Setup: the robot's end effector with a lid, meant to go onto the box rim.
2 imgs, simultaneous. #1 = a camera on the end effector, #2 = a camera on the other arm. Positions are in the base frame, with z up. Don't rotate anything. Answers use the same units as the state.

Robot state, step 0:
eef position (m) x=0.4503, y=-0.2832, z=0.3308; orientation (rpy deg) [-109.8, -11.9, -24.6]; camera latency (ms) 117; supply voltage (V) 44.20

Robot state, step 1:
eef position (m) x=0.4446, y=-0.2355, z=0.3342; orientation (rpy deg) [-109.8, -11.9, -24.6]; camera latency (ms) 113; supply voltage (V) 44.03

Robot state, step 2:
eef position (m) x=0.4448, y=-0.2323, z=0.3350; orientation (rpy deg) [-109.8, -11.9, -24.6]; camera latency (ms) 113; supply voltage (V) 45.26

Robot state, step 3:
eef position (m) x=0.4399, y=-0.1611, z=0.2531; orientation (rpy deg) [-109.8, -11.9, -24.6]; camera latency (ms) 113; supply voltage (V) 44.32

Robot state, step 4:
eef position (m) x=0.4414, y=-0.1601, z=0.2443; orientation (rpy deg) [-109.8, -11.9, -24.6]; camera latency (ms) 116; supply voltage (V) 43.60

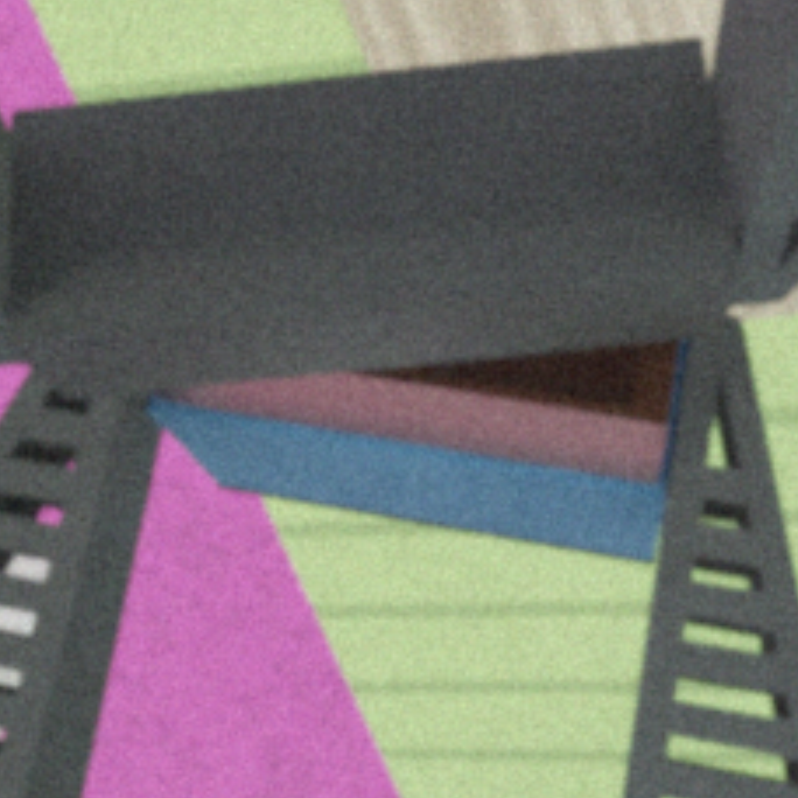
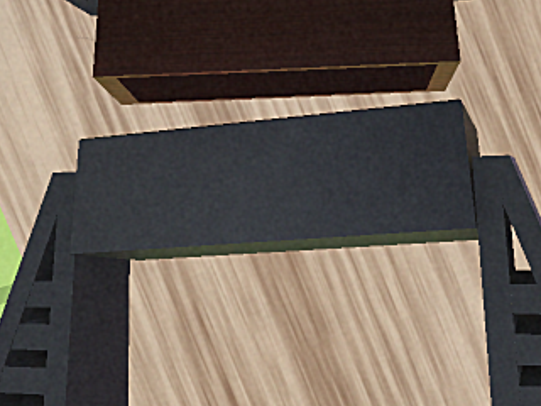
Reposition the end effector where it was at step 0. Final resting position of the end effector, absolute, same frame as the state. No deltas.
x=0.4503, y=-0.2832, z=0.3308
